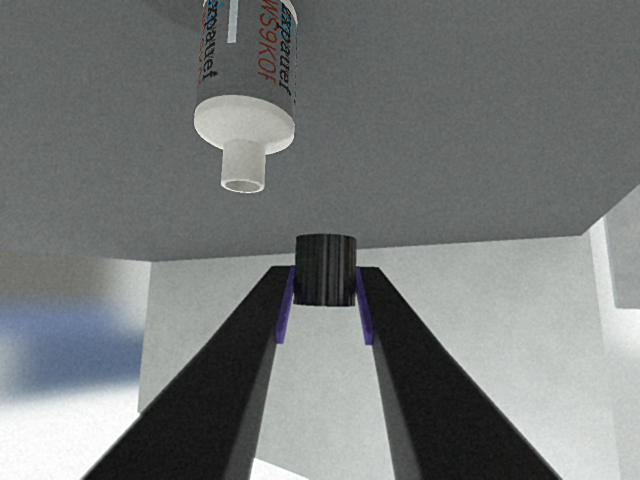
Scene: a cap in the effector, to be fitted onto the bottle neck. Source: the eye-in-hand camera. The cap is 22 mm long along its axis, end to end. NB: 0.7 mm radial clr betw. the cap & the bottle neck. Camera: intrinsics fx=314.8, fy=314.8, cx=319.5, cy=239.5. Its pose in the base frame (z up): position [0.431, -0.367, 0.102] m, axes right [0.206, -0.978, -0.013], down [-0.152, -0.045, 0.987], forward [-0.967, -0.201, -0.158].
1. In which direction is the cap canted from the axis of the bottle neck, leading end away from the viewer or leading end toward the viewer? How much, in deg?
toward, 1°
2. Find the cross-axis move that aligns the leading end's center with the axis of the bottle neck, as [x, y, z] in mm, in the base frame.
[-5.2, 28.8, 0.0]
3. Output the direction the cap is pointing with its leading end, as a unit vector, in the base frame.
[0.01, -0.02, -1.00]
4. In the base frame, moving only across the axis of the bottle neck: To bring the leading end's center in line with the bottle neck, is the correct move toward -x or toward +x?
-x
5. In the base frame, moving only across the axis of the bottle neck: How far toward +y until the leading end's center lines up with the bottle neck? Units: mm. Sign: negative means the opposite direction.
28.8
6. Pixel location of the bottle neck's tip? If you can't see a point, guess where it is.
x=242, y=186
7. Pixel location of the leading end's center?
x=326, y=238
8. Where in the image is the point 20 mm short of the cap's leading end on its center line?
x=324, y=298
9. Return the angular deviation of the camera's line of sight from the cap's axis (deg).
81°
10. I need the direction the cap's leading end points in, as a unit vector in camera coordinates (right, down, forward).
[0.03, -0.99, 0.15]
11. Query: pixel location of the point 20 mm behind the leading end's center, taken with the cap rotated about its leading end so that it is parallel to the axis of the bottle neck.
x=325, y=298
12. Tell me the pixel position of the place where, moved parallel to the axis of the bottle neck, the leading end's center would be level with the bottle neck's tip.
x=326, y=188
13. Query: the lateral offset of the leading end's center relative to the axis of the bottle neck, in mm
29.3 mm
